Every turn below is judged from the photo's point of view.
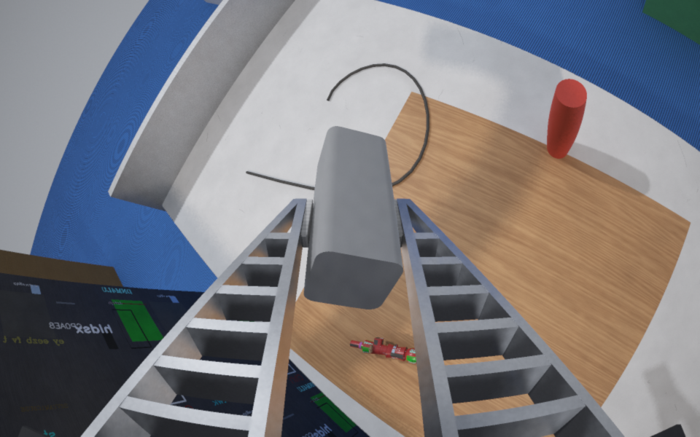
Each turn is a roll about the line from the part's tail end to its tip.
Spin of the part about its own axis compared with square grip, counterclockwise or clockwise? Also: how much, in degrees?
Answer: Clockwise, 15.9°
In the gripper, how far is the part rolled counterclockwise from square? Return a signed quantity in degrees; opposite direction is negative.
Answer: -15.9
